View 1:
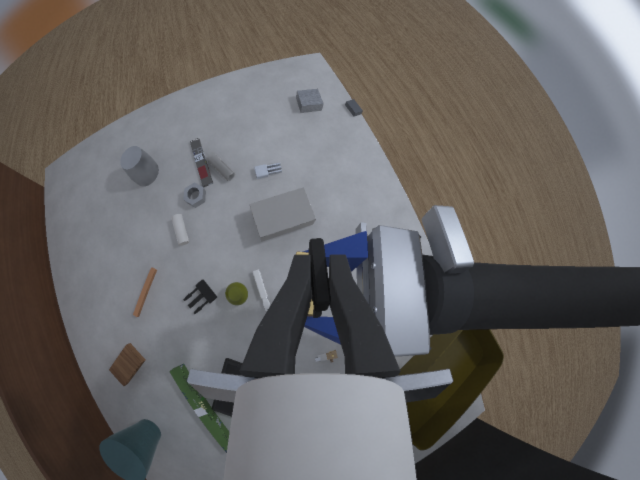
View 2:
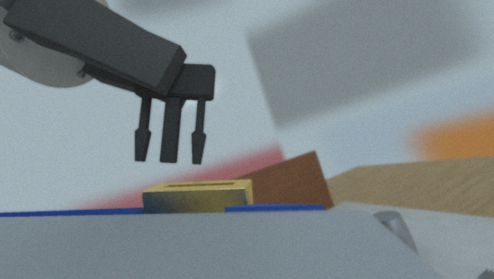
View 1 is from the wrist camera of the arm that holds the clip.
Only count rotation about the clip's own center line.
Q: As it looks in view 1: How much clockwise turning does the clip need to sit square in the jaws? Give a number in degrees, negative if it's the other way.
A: 6
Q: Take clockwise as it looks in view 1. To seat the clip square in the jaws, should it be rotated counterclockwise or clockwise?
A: Clockwise
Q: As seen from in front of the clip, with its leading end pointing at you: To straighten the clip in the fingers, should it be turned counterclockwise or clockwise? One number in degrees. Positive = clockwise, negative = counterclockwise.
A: -6
